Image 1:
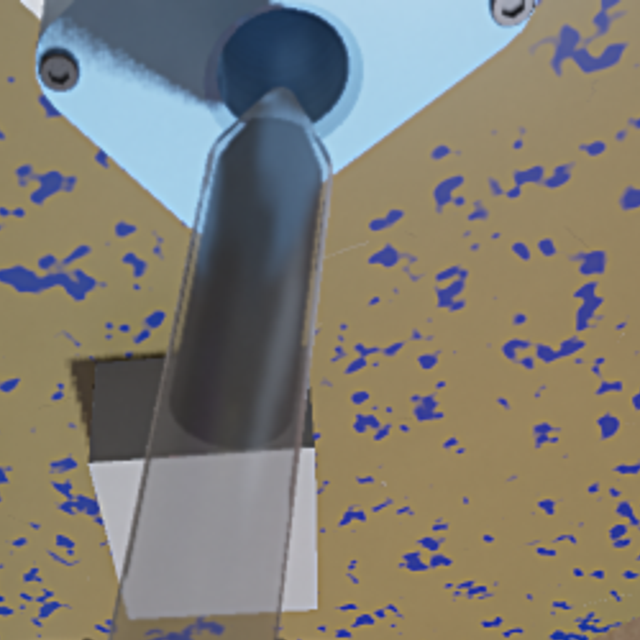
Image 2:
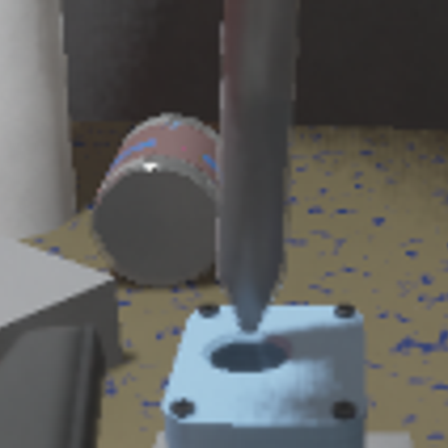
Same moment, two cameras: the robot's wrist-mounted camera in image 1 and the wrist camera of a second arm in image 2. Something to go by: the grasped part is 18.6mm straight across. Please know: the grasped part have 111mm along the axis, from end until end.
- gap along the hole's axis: 5 mm
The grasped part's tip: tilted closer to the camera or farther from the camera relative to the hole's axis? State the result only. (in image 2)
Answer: closer
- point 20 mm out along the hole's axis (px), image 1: [288, 159]
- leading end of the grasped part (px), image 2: [249, 332]
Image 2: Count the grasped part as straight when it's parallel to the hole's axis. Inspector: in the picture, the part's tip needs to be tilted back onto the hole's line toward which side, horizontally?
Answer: Right
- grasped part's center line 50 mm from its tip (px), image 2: [255, 146]
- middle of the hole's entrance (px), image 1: [283, 81]
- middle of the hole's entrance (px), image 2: [248, 351]
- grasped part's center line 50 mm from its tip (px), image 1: [241, 340]
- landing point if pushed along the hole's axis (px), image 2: [249, 350]
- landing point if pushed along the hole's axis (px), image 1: [279, 81]
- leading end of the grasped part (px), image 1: [280, 101]
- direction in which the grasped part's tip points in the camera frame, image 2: [-0.05, 0.96, 0.29]
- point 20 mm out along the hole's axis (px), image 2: [245, 282]
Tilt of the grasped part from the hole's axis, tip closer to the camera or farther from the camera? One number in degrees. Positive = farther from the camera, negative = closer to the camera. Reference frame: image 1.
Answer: -2
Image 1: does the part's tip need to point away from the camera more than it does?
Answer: yes
